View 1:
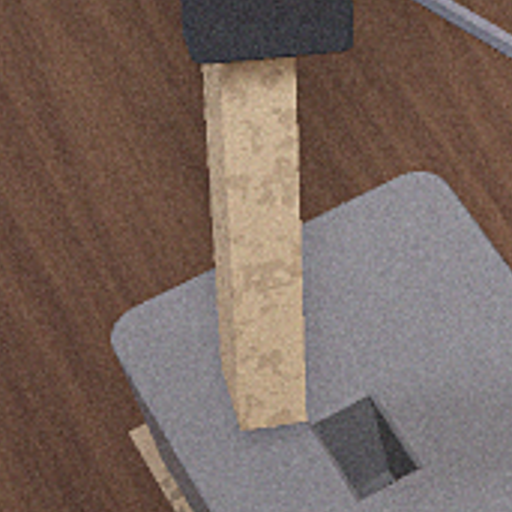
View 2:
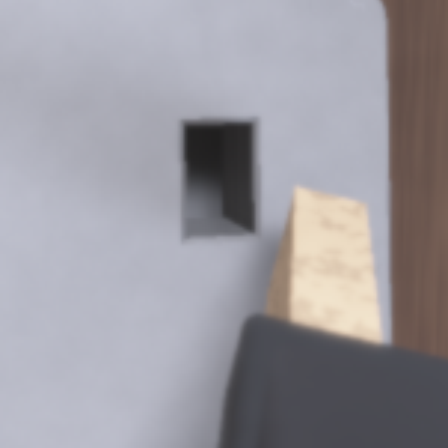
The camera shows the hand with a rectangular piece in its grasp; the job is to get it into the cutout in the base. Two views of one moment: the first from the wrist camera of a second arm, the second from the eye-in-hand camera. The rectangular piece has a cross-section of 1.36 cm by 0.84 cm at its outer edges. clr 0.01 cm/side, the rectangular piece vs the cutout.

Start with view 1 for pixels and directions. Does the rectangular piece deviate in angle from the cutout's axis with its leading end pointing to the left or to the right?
left

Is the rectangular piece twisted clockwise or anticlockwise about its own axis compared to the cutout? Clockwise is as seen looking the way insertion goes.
clockwise

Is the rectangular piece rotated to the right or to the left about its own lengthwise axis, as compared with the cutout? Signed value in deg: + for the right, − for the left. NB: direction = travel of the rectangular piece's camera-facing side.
-13

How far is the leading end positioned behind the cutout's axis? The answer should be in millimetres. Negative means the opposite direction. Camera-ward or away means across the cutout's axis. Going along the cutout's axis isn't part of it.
5.2

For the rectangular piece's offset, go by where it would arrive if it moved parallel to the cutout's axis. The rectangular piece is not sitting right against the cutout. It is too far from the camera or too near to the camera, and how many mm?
Too far from the camera, by 5.2 mm.

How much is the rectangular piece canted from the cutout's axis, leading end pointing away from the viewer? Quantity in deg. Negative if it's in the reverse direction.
-16

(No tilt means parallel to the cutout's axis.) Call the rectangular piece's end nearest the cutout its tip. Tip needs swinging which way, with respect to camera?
Away from the camera.
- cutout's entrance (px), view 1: (364, 443)
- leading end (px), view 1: (263, 393)
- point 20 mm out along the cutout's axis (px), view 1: (340, 357)
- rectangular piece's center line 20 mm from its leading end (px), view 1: (257, 264)
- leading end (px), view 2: (316, 248)
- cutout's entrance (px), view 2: (220, 180)
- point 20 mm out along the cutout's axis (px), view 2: (258, 197)
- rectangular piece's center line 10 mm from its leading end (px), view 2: (316, 281)
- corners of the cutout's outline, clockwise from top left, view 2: (185, 124), (254, 122), (256, 235), (186, 239)
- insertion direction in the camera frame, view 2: [-0.27, -0.01, 0.96]
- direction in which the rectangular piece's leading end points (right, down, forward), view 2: [0.00, -0.23, 0.97]
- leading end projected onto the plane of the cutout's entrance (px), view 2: (294, 237)
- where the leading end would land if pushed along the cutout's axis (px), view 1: (277, 435)

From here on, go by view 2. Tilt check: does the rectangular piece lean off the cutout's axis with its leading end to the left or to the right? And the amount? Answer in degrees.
15 deg right

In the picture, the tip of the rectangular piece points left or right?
right
